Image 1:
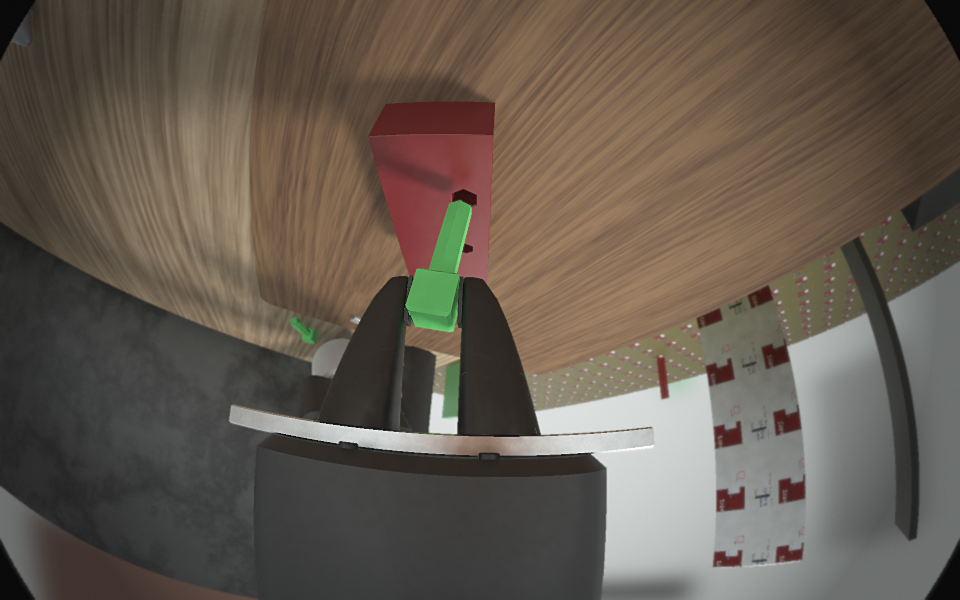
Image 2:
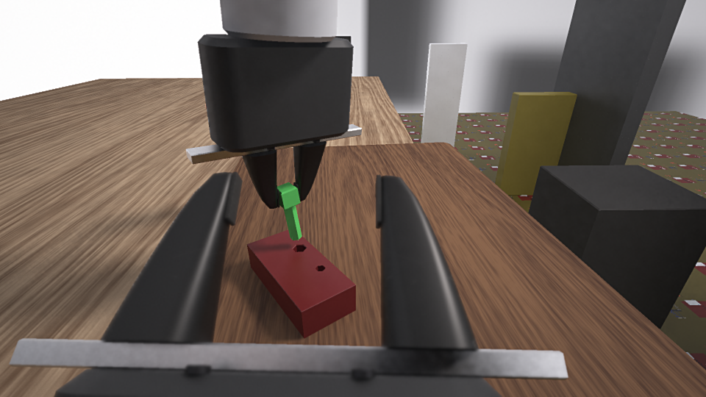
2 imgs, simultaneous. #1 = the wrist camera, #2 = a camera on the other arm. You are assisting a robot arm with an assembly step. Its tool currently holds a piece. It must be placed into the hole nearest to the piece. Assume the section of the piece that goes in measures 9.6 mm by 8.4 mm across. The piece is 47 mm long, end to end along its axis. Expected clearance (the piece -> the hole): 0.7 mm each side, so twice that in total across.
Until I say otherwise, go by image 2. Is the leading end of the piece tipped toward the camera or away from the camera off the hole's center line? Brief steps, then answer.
If it were straight, the piece would be seen about 57° from end-on
It's seen about 55° from end-on
Its back end leans 57 - 55 = 2° toward the camera, so its leading end points away from the camera
So: away
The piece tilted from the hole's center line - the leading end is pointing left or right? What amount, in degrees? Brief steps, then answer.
Leading end at x=296, y=237
30 mm back along its center line: x=289, y=206
If it were straight, that would be at x=293, y=205
The difference has a component of 3.8 px left
At about 1.3 px/mm, that's 3.8 / 1.3 = 2.9 mm
Its back end leans asin(2.9 / 30) = 6° that way, so its leading end points right
So: right, 6°
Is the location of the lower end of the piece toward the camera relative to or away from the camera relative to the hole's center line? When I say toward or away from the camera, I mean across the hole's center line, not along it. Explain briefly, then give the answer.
Image 2: leading end at x=296, y=237, hole at x=299, y=248
Image 1: leading end at x=460, y=208, hole at x=463, y=199
Let g be the gap along the axis, d the offset away from image 2's camera, and s the offset to the right in image 2
s ≈ -1.9 mm
In image 2 it looks 9.0 mm out along the axis: 0.82 g + 0.57 d = 9.0
In image 1 it looks 3.4 mm out along the axis: 0.71 g - 0.67 d + 0.22 s = 3.4
Solving: g = 8.6 mm, d = 3.4 mm
So: away
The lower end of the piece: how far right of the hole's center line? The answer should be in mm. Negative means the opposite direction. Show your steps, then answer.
Leading end at x=296, y=237, hole at x=299, y=248
Gap along the axis ≈ 8.6 mm
Pushed straight in, it lands at x=296, y=246
Its miss has a component of 2.4 px left
Scale that way ≈ 1.22 px/mm
Offset = 2.4 / 1.22 = 2.0 mm
So: -2.0
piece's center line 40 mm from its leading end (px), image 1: x=435, y=300
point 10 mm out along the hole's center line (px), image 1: x=461, y=218
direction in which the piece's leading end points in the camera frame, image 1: [0.17, -0.87, 0.46]
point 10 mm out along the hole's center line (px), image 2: x=298, y=237
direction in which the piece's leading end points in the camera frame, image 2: [0.09, 0.86, 0.51]
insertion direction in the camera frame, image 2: [0.01, 0.89, 0.45]
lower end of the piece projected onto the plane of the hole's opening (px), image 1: x=462, y=192
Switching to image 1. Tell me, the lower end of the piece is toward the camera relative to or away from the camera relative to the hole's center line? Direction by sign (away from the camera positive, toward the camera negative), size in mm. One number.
-3.8
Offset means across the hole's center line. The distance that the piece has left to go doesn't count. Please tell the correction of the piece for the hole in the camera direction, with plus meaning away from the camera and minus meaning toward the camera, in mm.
+3.8 mm
